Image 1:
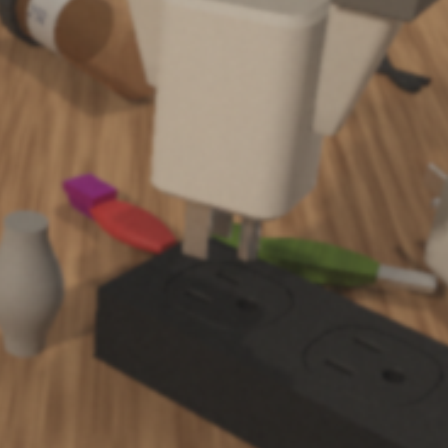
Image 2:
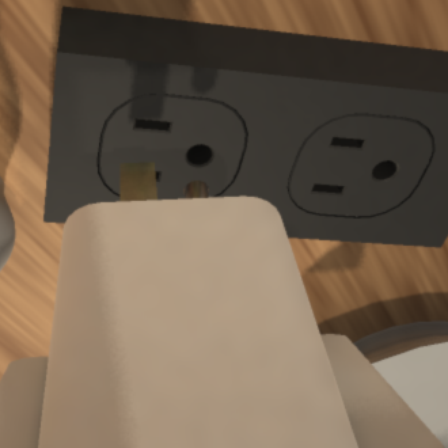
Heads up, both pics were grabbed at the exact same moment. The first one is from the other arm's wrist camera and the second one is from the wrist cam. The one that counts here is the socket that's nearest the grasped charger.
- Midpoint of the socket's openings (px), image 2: (172, 153)
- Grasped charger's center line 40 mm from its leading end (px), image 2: (184, 383)
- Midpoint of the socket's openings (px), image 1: (228, 294)
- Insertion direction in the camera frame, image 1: [-0.05, 0.75, 0.66]
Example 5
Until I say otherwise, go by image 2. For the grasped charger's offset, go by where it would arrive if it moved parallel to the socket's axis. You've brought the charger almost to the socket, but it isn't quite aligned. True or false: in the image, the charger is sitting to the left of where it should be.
True
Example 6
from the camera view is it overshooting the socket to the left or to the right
to the left
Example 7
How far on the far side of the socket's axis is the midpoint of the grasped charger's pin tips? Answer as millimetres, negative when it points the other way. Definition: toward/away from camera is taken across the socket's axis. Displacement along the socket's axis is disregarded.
-0.5
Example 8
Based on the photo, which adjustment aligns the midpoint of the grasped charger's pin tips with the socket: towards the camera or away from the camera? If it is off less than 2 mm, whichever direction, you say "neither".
neither
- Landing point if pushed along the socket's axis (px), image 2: (159, 153)
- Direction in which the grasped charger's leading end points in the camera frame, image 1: [-0.02, 0.77, 0.64]
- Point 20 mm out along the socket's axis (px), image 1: (239, 223)
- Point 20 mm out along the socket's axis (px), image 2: (184, 220)
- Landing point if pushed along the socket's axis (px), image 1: (220, 291)
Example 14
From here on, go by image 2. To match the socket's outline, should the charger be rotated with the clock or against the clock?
with
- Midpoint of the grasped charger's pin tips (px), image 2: (165, 190)
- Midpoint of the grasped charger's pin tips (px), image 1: (225, 251)
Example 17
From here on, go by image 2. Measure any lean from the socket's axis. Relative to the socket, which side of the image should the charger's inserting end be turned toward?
Left
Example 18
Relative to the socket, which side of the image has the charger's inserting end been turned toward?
Right
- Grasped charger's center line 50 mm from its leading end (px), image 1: (248, 45)
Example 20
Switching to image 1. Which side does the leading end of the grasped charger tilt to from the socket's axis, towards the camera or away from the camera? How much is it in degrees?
Towards, 1.3 deg
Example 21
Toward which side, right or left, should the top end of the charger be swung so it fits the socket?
right
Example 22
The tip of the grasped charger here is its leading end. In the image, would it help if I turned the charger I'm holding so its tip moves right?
No
